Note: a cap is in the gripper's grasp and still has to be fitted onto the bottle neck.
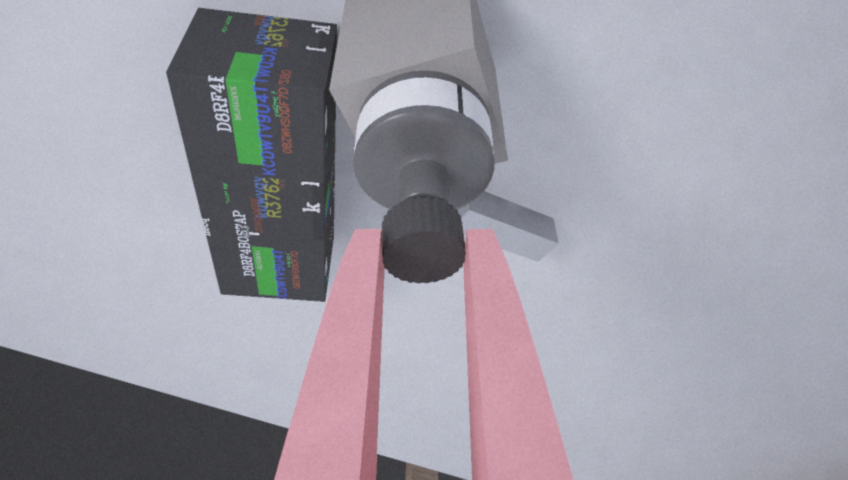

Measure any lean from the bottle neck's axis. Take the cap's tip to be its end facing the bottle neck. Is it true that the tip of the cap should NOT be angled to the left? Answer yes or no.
yes
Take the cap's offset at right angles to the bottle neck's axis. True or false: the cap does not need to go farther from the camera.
False
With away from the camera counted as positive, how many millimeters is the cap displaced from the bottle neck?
-2.9 mm
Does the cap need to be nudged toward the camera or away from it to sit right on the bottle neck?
Away from it
